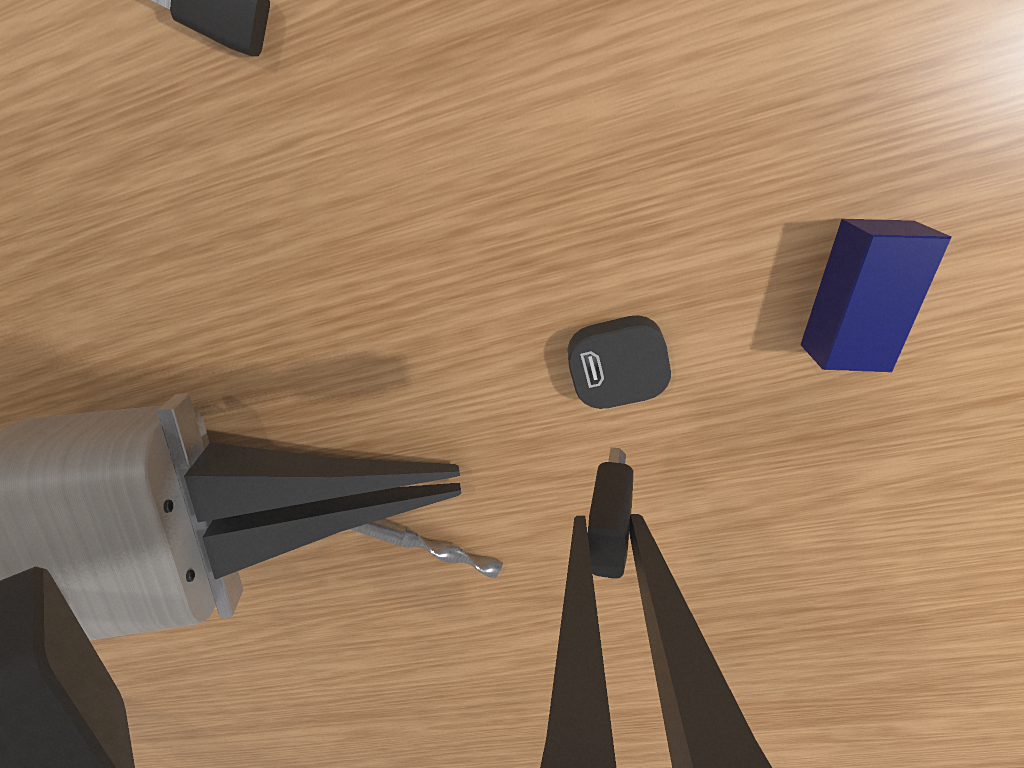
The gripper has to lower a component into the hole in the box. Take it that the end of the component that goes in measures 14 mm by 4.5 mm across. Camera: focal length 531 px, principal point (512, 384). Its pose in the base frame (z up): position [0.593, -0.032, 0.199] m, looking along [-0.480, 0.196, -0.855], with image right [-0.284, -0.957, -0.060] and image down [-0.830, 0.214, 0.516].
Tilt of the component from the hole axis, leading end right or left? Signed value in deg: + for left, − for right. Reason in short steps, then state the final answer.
Leading end at (617, 466)
30 mm back along its center line: (607, 544)
If it were straight, that would be at (631, 545)
The difference has a component of 23.7 px left
At about 4.11 px/mm, that's 23.7 / 4.11 = 5.8 mm
Its rear end leans asin(5.8 / 30) = 11° that way, so its leading end points right
Answer: -11
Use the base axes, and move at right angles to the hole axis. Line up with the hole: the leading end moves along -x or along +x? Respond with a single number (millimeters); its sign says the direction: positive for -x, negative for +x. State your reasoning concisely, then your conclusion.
Move right ≈ -3.2 mm, along [-0.07, -1.00, 0.00]
Move farther from the camera ≈ 3.7 mm, along [-1.00, 0.07, 0.00]
x: -3.2 × -0.07 + 3.7 × -1.0 = -3.5 mm
Answer: +3.5
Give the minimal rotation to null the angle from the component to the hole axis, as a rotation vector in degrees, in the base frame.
[11, -2, 0]
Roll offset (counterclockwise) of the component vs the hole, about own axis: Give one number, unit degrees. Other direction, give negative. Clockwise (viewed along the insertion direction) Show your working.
Across its leading end, its midline runs from (610, 465) to (625, 467)
Matched to the hole, that would run from (610, 466) to (625, 465)
So it's rolled about 12° clockwise
Answer: -12
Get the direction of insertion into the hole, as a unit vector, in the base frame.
[0.00, 0.00, -1.00]
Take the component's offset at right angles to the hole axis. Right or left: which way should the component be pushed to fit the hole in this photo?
It should be pushed to the left.
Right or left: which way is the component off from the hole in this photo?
It's off to the right.
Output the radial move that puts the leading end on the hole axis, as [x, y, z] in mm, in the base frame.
[-3.4, 3.5, 0.0]
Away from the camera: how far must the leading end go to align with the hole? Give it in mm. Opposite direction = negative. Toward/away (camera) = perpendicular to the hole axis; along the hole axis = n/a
+3.7
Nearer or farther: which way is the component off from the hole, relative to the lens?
Nearer
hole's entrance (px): (593, 369)
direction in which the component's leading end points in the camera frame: [0.25, -0.52, 0.82]
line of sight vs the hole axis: 30°
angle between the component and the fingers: 13°
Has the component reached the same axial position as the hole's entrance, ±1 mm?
no
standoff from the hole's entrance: 65.3 mm
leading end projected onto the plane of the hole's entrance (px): (599, 360)
